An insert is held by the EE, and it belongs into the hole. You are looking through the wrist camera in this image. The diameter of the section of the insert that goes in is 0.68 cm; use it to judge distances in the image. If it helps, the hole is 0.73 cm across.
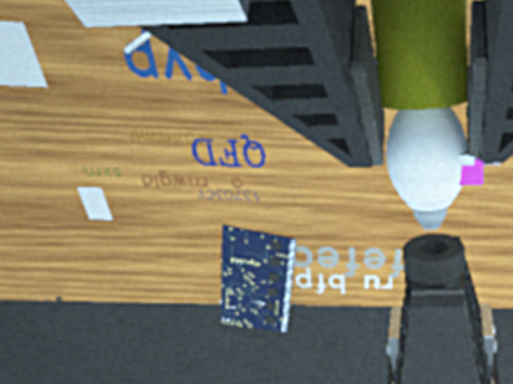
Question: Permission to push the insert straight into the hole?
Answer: Not yet. Tilt the insert's back end 5° towards the camera, pivoting on its tip. Move the insert 11.4 mm away from the camera. Then guide it straight in.

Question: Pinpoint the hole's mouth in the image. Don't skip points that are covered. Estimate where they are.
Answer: (433,246)

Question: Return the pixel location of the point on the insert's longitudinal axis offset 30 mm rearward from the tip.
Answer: (421,62)

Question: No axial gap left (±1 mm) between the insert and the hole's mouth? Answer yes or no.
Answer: No

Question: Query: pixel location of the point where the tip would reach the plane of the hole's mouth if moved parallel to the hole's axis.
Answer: (432,271)

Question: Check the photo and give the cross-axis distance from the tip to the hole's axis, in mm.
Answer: 11.4 mm

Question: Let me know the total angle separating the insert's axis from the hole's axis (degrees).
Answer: 5°
